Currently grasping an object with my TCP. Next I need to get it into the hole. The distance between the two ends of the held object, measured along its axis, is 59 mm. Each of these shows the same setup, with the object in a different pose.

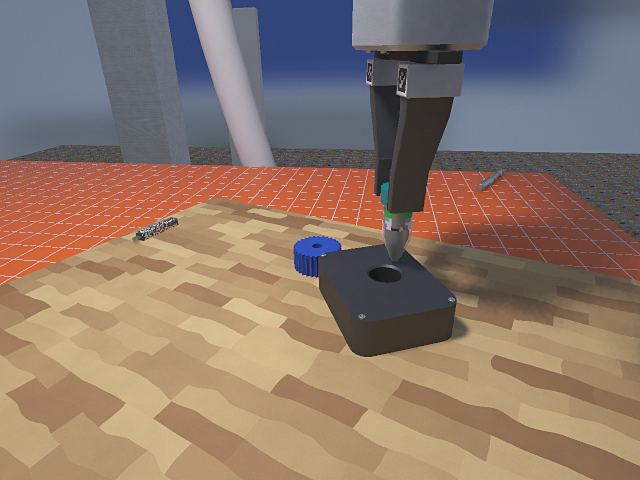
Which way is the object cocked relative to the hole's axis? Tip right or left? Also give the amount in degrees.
0°
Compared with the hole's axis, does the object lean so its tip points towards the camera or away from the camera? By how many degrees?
0°
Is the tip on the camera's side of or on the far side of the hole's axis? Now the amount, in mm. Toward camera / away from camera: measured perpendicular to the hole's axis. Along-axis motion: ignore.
far side, 17 mm
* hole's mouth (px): (385, 273)
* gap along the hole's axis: 3 mm

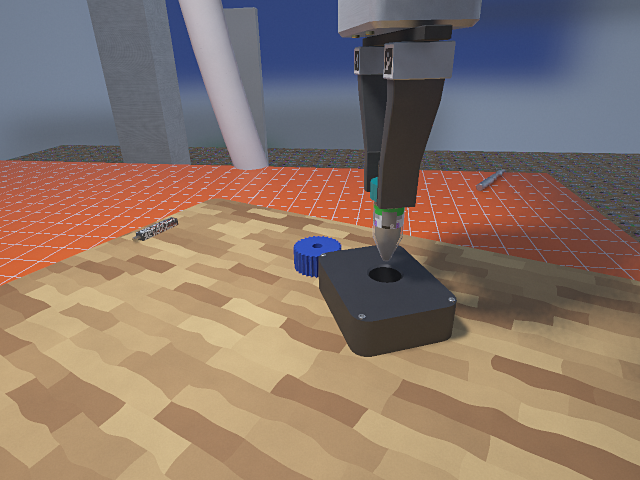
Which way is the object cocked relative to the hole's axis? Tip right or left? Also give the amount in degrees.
0°
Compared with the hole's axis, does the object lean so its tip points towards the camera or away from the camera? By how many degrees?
0°
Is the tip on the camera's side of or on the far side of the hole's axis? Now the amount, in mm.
0 mm
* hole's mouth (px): (385, 273)
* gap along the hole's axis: 11 mm

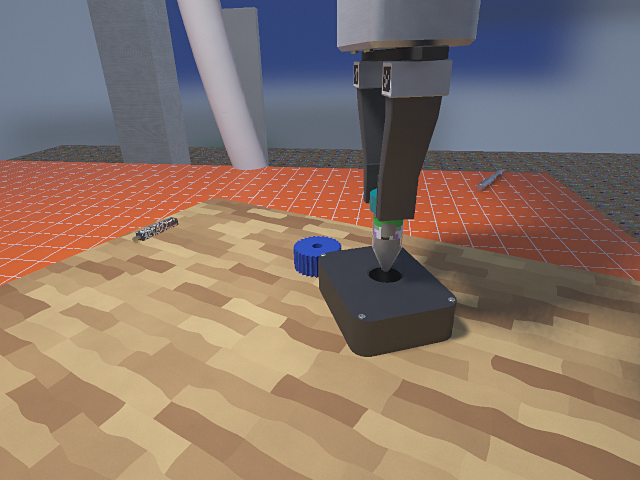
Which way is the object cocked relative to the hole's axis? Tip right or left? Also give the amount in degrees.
0°
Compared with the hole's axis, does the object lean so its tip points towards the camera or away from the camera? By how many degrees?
0°
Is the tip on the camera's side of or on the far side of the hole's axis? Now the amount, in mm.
0 mm
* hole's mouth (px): (385, 273)
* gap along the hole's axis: 3 mm

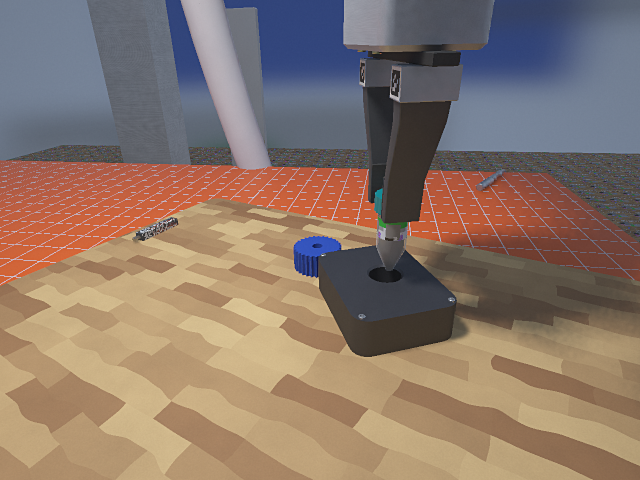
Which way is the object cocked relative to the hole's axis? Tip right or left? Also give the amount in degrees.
left, 1°
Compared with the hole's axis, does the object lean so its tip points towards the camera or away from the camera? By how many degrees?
away, 2°
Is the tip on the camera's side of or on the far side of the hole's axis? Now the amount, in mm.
far side, 1 mm
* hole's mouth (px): (385, 273)
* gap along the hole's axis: 3 mm

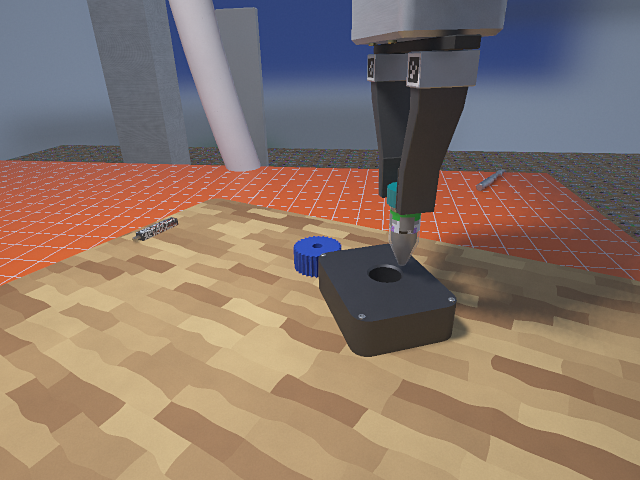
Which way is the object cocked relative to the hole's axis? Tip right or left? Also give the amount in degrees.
0°
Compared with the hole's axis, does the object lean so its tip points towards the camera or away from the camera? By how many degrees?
0°
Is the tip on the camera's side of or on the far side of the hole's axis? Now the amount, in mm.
far side, 3 mm
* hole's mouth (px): (385, 273)
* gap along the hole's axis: 7 mm

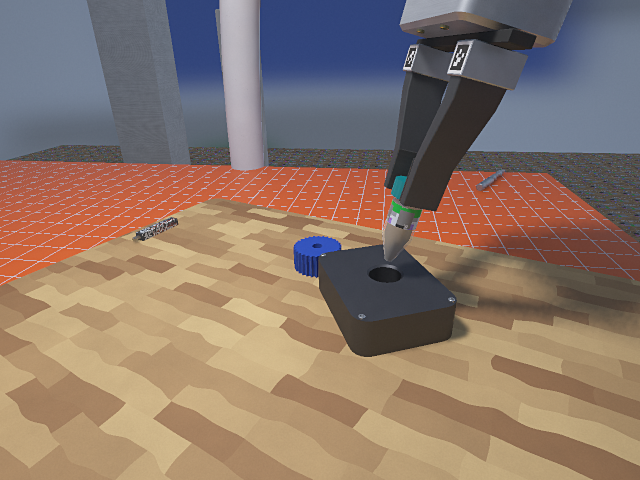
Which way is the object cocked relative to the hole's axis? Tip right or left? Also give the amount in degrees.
left, 14°
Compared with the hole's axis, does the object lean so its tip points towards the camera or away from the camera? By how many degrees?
towards, 5°
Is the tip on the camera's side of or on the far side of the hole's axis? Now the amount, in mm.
camera's side, 3 mm
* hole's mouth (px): (385, 273)
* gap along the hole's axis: 13 mm

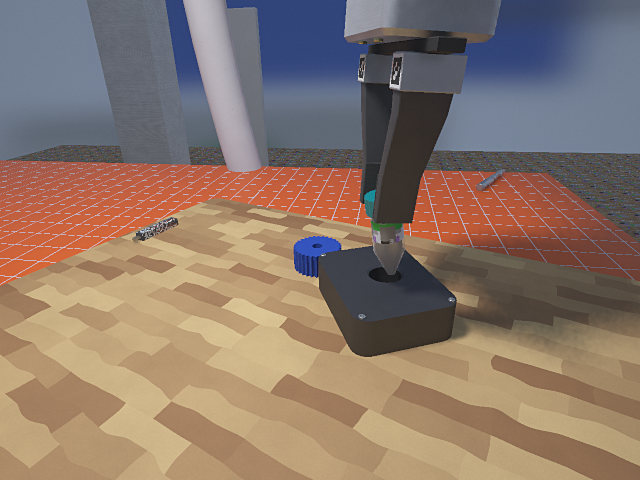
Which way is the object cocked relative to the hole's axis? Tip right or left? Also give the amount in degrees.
right, 7°
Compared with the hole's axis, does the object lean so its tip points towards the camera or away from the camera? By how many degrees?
away, 2°
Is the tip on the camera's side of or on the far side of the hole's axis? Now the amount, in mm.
camera's side, 11 mm
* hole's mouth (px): (385, 273)
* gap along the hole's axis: 7 mm

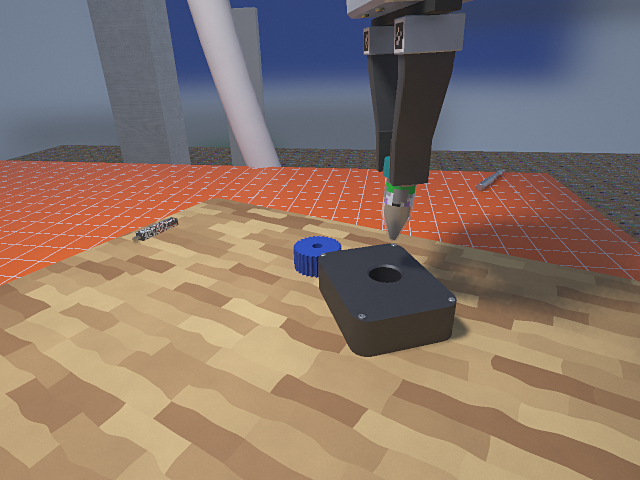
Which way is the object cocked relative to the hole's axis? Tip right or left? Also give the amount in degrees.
left, 4°
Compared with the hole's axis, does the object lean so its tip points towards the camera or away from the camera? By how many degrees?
towards, 2°
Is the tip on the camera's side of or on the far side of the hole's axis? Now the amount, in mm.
far side, 9 mm
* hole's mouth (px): (385, 273)
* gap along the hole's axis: 24 mm
